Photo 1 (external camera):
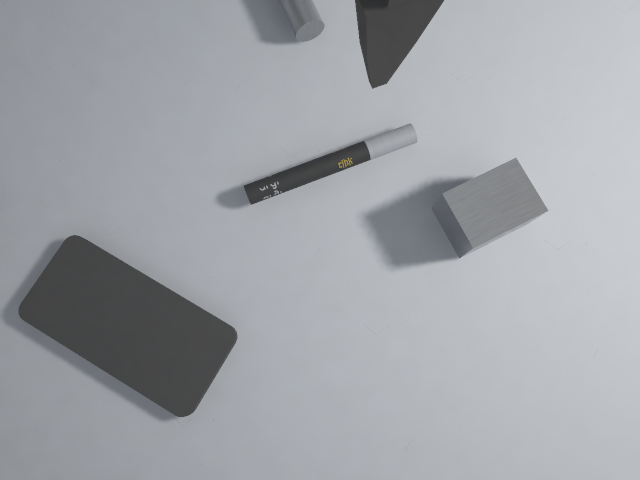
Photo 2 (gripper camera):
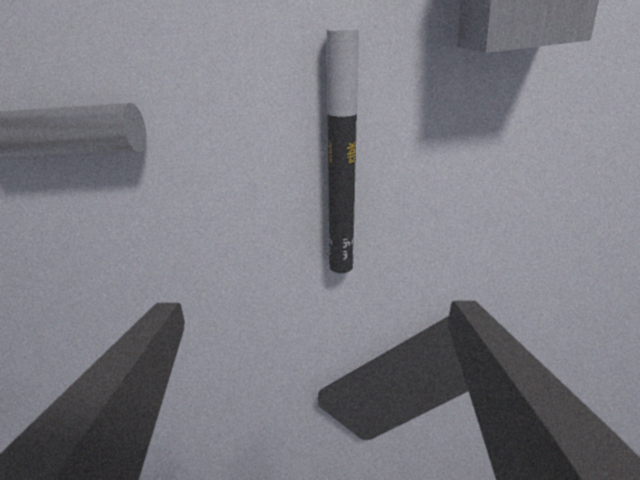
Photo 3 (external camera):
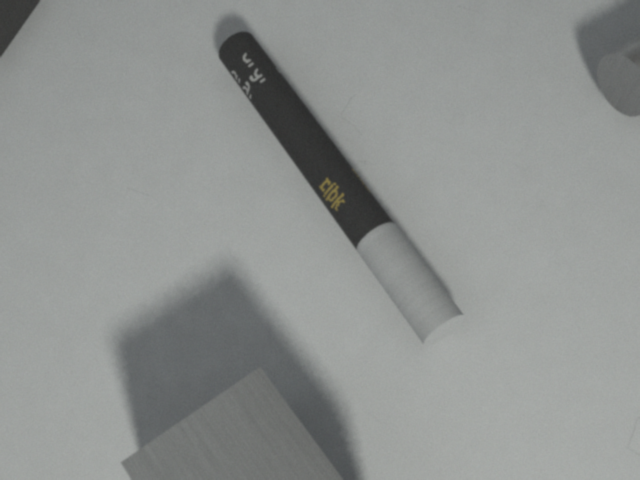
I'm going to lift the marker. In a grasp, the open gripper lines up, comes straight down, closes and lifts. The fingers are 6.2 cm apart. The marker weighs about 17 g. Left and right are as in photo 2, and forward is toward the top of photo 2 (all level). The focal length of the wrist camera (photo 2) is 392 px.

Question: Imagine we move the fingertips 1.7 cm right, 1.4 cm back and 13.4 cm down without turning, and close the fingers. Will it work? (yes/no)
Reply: no

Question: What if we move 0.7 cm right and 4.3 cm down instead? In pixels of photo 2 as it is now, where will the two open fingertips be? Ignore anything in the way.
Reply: (243, 225) and (431, 224)

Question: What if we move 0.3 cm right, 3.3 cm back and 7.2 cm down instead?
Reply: (251, 264) and (393, 263)

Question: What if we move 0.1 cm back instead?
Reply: (183, 315) and (448, 313)

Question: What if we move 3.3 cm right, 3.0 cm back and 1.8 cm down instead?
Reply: (323, 349) and (521, 347)

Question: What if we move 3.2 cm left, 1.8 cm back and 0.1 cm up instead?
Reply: (66, 372) and (313, 370)

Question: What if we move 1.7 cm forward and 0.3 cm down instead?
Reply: (173, 242) and (457, 241)

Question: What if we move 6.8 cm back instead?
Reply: (219, 478) and (414, 476)
